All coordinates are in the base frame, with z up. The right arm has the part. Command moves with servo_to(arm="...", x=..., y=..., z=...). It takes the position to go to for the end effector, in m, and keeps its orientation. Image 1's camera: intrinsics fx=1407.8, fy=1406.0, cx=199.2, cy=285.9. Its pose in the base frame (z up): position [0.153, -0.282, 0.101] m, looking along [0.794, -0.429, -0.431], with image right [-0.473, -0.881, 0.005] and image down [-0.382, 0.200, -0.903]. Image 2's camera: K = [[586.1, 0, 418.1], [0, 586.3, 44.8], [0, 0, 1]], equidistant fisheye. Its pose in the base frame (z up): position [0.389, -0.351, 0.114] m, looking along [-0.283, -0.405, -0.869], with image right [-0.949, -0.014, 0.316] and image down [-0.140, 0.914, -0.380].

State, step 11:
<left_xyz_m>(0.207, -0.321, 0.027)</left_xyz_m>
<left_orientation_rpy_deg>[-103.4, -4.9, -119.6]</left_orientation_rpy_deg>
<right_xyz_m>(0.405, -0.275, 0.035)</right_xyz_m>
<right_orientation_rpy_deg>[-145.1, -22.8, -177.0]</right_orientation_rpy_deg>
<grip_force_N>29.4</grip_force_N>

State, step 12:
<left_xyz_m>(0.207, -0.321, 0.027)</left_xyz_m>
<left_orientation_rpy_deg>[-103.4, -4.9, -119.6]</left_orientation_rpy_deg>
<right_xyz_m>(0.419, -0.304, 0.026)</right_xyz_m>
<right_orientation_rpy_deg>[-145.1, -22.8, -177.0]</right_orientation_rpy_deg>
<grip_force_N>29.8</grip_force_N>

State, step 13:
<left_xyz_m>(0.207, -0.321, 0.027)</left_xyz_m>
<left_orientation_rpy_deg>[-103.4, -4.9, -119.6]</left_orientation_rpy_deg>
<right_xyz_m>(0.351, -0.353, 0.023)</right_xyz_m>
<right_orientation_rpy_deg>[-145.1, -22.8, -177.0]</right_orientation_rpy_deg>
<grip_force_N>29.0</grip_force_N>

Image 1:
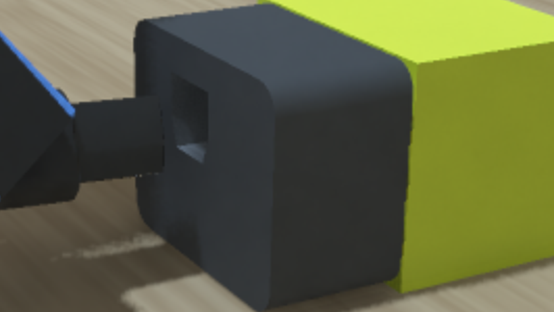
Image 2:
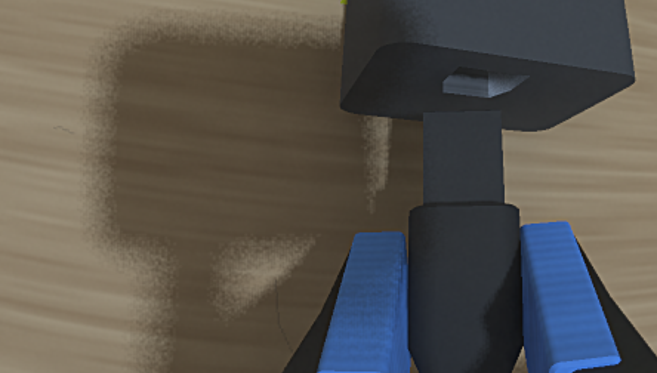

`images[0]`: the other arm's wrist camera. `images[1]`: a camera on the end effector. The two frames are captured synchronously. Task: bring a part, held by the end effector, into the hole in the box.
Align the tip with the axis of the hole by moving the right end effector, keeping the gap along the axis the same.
servo_to(arm="right", x=0.349, y=-0.353, z=0.026)
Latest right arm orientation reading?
[-145.1, -22.8, -177.0]
